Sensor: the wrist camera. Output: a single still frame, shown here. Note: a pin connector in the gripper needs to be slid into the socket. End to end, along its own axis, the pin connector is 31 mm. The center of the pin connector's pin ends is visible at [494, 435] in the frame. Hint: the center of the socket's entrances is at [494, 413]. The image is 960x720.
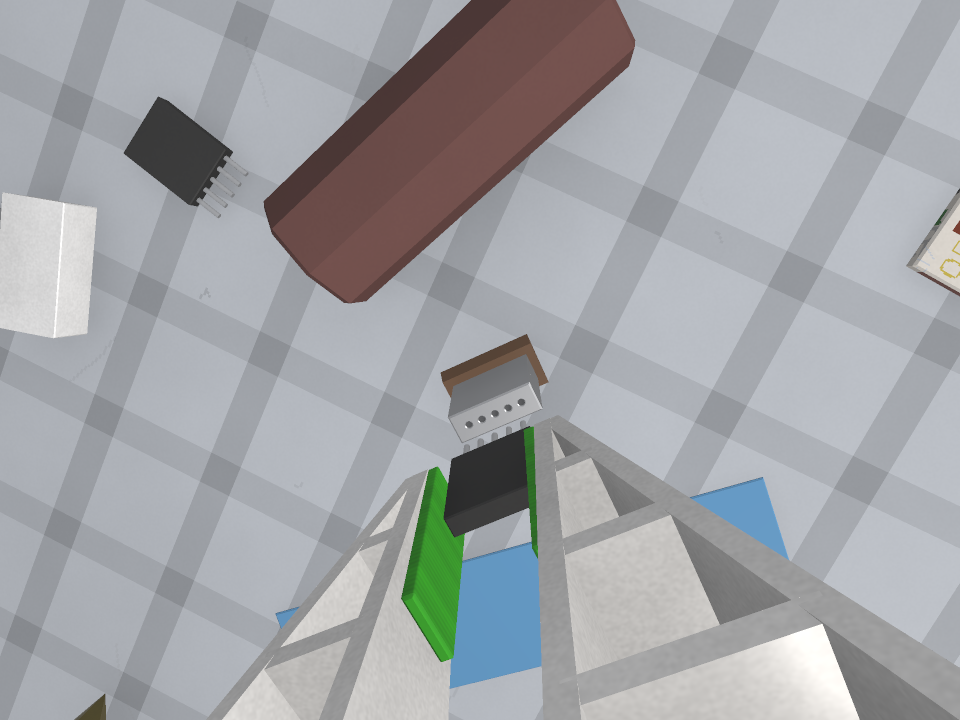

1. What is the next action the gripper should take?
It's lined up and straight, so slide it straight in.
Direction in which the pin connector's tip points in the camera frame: [0.02, -0.33, 0.94]
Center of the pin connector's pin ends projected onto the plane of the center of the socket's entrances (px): [495, 413]
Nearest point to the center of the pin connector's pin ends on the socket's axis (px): [494, 435]
